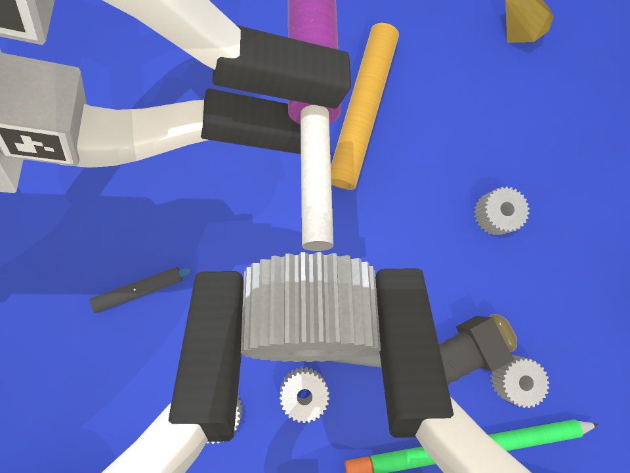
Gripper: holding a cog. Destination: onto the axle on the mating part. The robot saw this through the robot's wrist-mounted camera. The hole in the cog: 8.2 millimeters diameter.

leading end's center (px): (309, 274)
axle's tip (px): (317, 246)
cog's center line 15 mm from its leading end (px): (310, 352)
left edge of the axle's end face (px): (302, 246)
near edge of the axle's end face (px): (317, 241)
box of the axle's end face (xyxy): [302, 241, 333, 250]
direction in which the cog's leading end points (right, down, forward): [-0.02, -0.92, 0.38]
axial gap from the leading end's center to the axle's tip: 8 mm
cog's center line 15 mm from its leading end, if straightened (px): (310, 352)
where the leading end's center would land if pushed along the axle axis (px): (308, 236)
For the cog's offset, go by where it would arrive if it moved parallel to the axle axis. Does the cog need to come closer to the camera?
No.
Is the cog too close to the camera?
Yes.
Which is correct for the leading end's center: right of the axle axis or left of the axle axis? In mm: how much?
left, 2 mm
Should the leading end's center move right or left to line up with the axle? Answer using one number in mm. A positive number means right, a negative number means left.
+2
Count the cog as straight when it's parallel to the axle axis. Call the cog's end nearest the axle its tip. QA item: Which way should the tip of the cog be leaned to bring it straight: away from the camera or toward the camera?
The tip should be leaned 3° toward the camera.
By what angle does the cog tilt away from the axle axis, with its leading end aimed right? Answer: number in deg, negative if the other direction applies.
0
